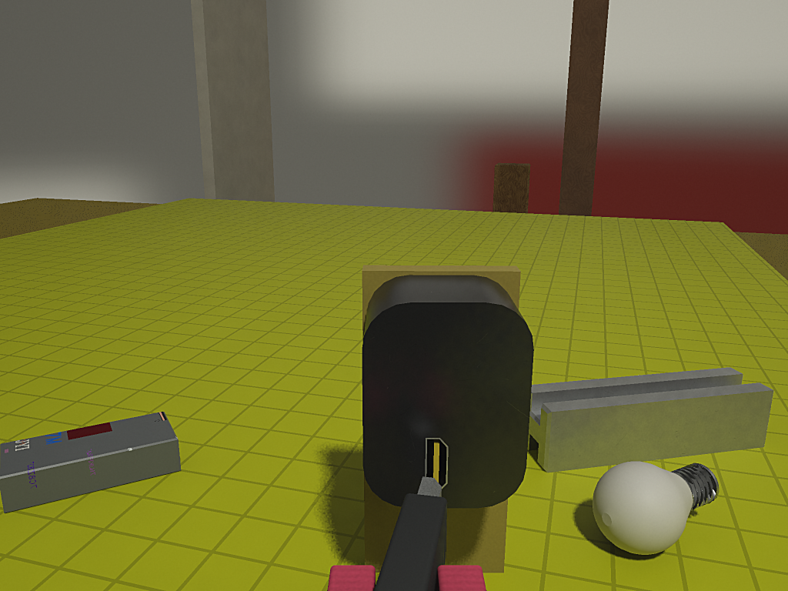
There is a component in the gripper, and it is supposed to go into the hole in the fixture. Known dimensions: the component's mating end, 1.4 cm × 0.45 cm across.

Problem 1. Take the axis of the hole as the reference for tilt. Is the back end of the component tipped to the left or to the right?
left
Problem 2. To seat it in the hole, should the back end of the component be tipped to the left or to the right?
right
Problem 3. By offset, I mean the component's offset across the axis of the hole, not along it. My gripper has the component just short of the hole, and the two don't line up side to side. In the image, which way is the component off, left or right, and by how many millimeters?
Left, 2.1 mm
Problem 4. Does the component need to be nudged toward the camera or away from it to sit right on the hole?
Toward it
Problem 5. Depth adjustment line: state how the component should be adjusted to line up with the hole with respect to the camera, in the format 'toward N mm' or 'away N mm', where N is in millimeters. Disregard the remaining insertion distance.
toward 3.7 mm
